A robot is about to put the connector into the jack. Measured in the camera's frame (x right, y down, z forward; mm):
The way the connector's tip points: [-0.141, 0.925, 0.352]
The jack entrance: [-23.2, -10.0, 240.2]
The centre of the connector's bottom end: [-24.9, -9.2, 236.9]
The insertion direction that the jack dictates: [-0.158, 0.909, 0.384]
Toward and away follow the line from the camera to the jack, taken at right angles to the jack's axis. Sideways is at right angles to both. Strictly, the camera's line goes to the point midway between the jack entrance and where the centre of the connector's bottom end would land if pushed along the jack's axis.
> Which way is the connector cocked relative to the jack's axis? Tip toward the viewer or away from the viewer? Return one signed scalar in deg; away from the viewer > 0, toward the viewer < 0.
-2
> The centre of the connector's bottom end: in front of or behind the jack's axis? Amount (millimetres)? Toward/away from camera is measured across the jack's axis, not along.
In front, 3 mm
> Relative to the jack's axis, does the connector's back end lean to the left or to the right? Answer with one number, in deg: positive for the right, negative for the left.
-1
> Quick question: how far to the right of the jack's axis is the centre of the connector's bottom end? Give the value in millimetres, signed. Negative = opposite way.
-2
